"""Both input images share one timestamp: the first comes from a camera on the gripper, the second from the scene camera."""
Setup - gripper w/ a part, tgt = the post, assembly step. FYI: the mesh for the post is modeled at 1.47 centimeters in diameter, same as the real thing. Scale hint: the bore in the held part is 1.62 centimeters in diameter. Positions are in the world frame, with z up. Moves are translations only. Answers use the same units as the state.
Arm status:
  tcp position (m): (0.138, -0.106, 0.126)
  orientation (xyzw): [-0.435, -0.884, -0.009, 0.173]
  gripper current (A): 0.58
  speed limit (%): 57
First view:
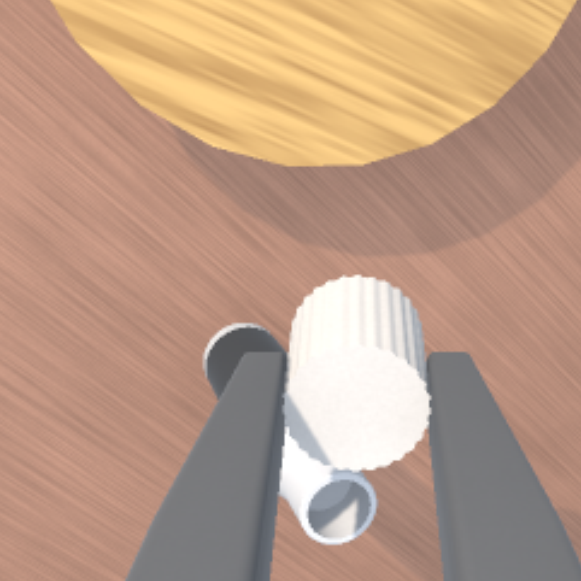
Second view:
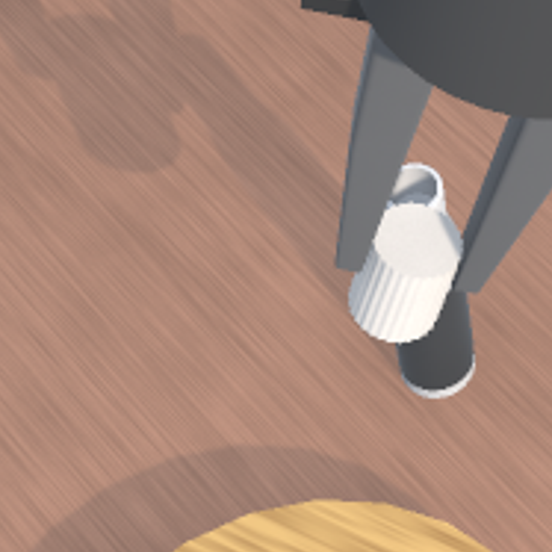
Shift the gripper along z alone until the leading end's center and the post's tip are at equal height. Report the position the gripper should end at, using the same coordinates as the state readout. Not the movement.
(0.138, -0.106, 0.116)

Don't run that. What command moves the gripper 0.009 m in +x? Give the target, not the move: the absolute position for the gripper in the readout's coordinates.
(0.147, -0.106, 0.126)
